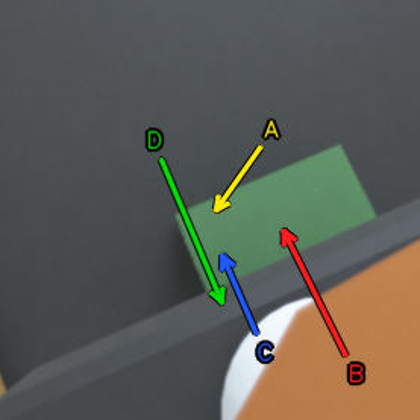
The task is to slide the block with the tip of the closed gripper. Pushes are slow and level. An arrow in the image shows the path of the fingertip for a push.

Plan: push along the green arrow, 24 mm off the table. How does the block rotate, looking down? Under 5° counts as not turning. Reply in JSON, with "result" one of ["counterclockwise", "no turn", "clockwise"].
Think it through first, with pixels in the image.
The push goes from (161, 159) to (221, 301).
In the image, it goes mostly down.
The center of mass is at (270, 225).
The push's line passes left of the center of mass.
Pushing down, left of the center of mass, turns it counterclockwise.
Answer: {"result": "counterclockwise"}
